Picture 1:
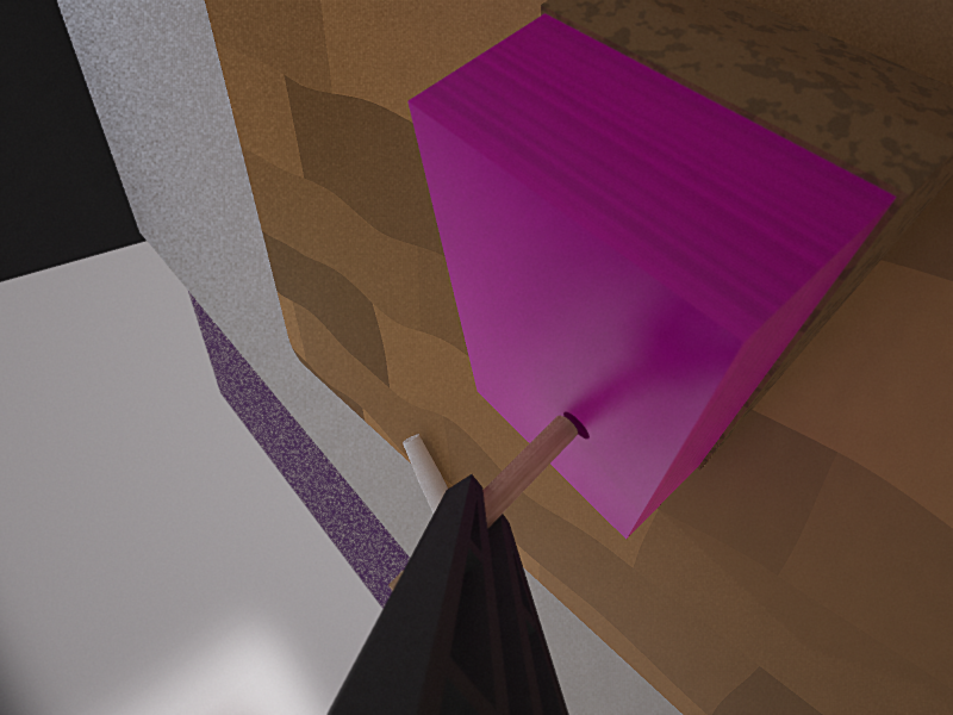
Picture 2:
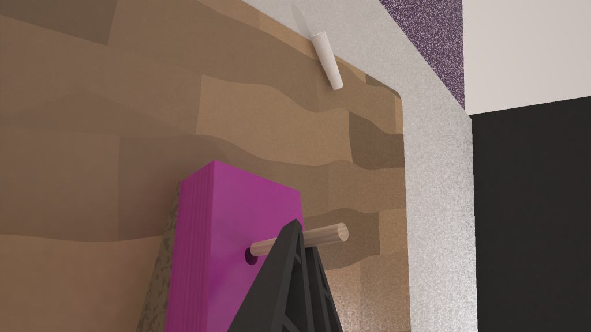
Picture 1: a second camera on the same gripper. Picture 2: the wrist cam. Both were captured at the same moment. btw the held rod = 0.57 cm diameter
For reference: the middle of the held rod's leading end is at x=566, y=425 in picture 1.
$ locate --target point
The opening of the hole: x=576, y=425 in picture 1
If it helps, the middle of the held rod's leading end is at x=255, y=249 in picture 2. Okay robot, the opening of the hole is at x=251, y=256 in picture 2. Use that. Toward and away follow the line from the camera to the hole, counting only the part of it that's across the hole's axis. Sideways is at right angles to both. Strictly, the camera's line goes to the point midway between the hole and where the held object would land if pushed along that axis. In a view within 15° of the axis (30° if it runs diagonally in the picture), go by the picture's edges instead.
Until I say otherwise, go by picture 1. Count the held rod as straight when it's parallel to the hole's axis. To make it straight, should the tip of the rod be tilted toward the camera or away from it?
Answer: The tip should be tilted 7.9° toward the camera.

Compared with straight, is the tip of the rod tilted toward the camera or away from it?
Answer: The tip is tilted 7.9° away from the camera.

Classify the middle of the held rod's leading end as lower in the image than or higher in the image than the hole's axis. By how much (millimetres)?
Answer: higher, 1 mm

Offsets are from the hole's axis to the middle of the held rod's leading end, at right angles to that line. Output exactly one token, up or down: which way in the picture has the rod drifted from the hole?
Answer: up

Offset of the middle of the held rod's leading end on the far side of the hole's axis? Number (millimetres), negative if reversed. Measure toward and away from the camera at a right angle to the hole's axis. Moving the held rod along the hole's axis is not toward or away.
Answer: 3

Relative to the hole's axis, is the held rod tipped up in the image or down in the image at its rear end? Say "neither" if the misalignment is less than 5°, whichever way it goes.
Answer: neither

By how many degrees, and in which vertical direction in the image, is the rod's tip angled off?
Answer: 3.2° up
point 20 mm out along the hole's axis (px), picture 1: x=503, y=492
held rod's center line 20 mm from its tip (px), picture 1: x=501, y=493
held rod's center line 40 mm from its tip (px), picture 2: x=327, y=234
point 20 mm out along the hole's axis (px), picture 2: x=286, y=244
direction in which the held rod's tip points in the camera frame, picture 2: [-0.70, 0.32, 0.65]
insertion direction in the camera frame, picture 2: [-0.75, 0.39, 0.53]
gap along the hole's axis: 1 mm
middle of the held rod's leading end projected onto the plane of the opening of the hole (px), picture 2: x=254, y=249
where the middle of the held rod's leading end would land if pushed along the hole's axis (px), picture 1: x=568, y=424
